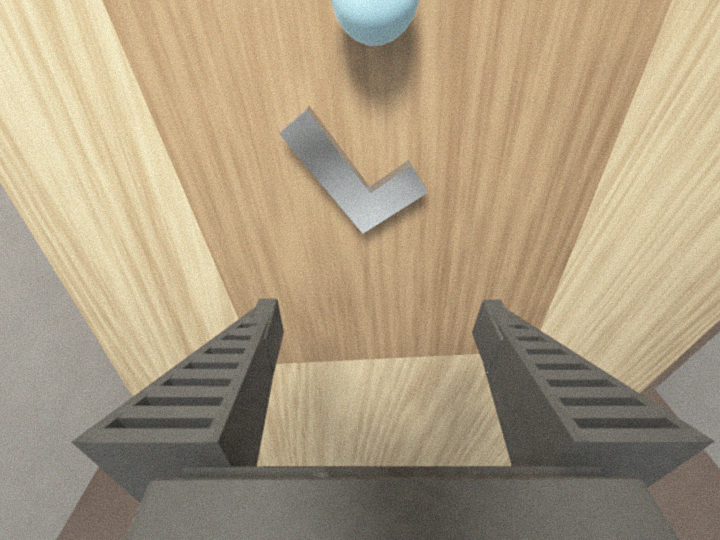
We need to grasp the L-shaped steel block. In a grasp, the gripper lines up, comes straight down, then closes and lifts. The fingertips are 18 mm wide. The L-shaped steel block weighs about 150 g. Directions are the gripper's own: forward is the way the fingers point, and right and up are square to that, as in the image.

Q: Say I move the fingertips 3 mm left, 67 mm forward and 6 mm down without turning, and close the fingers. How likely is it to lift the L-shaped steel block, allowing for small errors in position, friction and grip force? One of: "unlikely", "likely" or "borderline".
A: unlikely

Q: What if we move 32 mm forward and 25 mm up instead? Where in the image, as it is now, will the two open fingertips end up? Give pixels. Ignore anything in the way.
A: (287, 223) and (468, 225)

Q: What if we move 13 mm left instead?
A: (250, 315) and (446, 316)
